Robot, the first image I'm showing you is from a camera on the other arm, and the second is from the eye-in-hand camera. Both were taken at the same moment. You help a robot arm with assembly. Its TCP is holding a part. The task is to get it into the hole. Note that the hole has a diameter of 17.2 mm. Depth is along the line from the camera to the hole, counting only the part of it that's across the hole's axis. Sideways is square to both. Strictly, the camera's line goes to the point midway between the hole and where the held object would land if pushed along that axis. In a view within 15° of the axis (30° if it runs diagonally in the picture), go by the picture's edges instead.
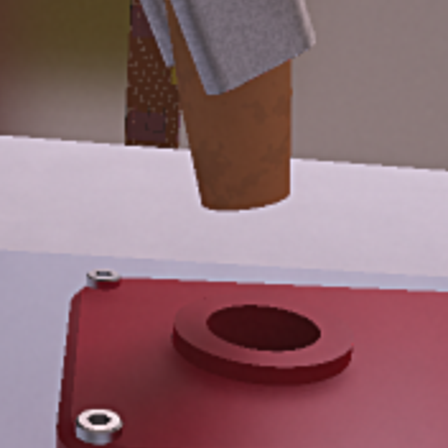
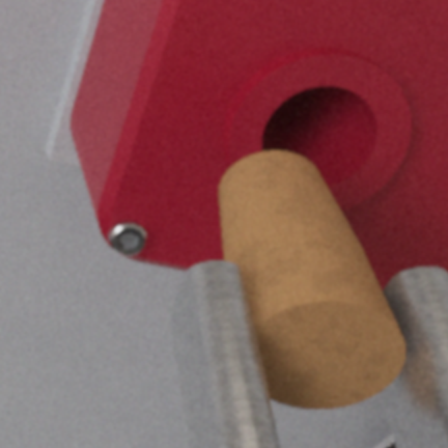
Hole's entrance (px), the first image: [263, 327]
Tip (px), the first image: [245, 198]
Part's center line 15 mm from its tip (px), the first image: [235, 96]
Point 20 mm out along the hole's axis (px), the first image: [280, 195]
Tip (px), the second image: [270, 190]
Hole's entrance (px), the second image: [319, 138]
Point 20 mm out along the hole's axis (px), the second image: [374, 203]
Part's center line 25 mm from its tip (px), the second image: [312, 327]
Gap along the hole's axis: 16.0 mm
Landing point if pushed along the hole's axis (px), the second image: [236, 140]
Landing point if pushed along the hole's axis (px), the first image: [234, 296]

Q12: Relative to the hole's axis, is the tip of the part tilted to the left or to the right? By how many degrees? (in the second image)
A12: Right, 11°

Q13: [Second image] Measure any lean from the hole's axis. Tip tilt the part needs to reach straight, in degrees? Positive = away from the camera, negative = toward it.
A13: +5°
